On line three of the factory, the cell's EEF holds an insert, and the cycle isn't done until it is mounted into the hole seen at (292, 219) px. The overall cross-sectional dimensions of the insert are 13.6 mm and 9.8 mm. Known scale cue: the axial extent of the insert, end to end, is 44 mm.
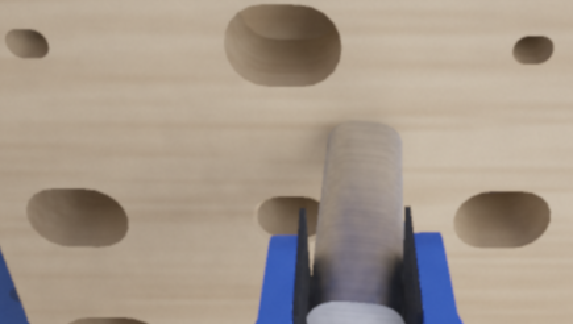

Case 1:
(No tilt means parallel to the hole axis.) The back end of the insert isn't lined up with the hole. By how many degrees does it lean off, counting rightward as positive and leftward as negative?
-3°
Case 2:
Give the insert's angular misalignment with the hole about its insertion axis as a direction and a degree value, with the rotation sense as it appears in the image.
clockwise 4 deg
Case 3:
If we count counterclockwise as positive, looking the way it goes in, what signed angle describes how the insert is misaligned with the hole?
-4°
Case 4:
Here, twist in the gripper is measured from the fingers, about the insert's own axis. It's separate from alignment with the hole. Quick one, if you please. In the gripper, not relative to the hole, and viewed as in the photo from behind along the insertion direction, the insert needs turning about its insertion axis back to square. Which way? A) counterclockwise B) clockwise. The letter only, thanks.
A
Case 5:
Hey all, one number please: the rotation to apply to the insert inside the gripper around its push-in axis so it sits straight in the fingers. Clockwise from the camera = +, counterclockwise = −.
-6°
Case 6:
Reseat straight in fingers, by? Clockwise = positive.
-6°
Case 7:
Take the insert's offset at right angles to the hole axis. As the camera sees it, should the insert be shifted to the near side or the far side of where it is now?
the far side
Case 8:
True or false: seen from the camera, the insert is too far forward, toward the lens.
True
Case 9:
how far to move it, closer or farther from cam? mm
farther, 17.7 mm
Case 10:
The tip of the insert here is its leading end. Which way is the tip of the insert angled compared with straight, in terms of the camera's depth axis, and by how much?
Toward the camera, 4°
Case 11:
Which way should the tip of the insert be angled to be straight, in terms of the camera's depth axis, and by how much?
Away from the camera, 4°
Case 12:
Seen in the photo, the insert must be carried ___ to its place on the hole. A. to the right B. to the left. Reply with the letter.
B
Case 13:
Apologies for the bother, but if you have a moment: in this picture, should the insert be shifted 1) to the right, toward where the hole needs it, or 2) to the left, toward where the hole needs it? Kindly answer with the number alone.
2
